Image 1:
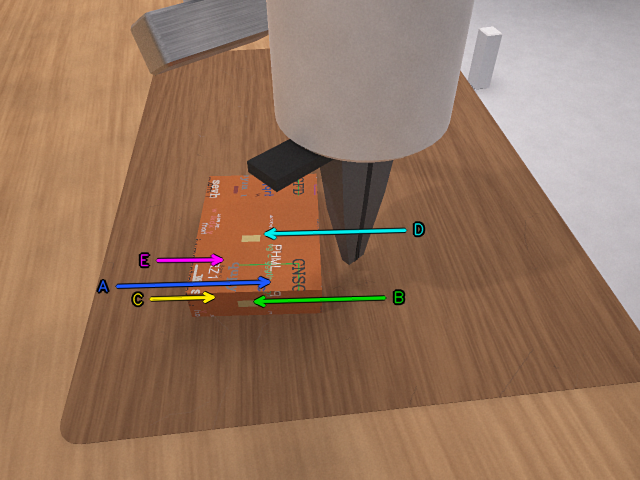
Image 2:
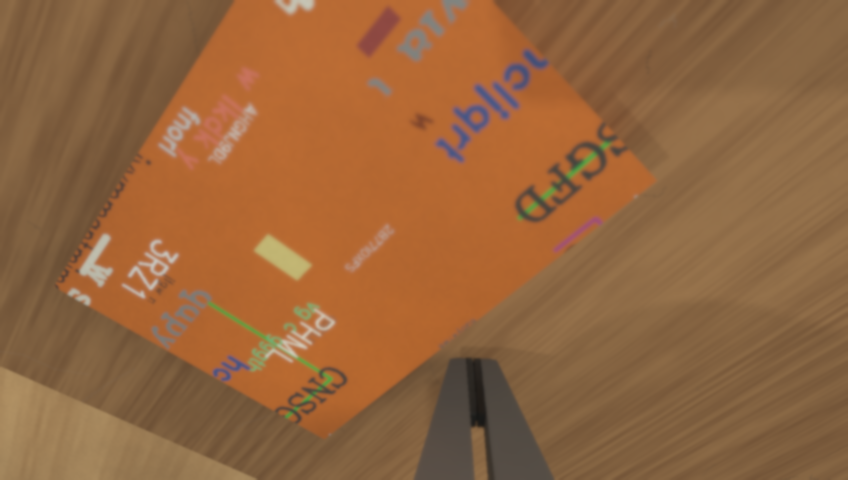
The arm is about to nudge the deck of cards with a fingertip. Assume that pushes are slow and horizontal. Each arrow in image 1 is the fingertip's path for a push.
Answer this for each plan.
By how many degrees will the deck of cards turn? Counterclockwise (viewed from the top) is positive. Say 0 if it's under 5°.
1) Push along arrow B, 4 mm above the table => -31
